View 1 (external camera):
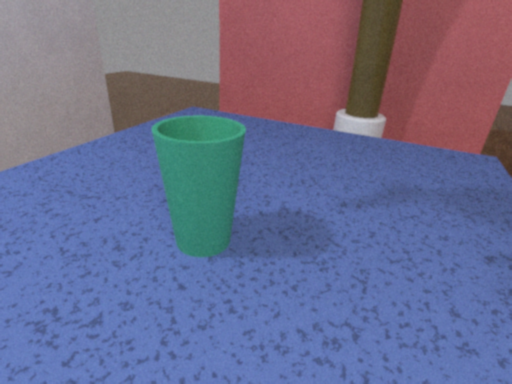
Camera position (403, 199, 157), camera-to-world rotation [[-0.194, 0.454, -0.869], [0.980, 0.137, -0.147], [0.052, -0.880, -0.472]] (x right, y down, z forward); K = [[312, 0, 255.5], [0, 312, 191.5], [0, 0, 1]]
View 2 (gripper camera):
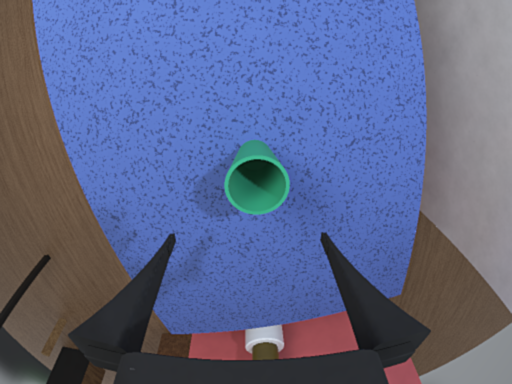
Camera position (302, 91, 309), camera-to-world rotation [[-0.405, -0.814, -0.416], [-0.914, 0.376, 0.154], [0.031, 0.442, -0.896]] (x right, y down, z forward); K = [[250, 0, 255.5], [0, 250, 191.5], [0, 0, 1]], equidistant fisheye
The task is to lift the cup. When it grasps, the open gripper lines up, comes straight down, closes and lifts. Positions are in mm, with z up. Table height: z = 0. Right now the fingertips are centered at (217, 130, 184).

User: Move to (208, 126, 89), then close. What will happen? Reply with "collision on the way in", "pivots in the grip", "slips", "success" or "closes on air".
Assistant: success

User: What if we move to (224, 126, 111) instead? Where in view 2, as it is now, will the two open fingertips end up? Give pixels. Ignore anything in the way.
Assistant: (196, 179) and (302, 179)

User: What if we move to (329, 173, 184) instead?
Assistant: (41, 118) and (170, 98)
